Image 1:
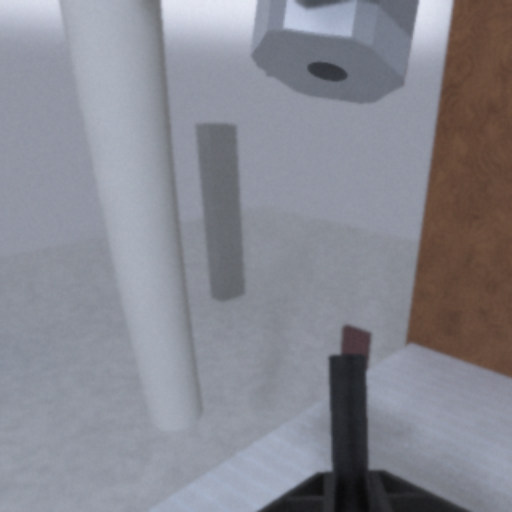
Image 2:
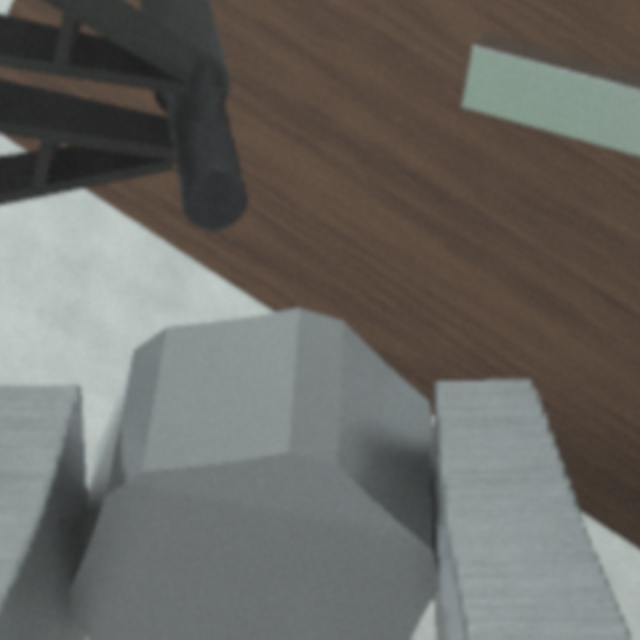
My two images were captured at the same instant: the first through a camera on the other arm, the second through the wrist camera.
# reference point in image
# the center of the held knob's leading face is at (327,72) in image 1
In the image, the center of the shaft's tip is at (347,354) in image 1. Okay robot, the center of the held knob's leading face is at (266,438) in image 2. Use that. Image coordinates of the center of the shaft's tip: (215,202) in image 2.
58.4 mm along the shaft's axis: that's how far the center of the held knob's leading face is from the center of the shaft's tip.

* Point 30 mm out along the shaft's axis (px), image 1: (343,212)
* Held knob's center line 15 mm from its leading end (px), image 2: (256,555)
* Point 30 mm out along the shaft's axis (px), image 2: (238,318)
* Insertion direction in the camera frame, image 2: [-0.17, -0.32, 0.93]
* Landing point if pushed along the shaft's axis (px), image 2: (214,184)
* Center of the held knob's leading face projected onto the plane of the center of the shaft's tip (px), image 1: (336,354)
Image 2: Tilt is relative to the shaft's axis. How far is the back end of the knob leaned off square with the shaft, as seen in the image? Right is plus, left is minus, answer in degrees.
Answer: -11°
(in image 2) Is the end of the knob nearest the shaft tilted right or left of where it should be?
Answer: right
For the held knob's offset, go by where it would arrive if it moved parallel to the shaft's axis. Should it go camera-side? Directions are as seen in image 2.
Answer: No.
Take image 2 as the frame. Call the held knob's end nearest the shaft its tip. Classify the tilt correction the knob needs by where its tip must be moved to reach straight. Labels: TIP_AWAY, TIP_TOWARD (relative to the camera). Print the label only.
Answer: TIP_AWAY
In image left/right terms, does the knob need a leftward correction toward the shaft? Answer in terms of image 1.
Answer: No
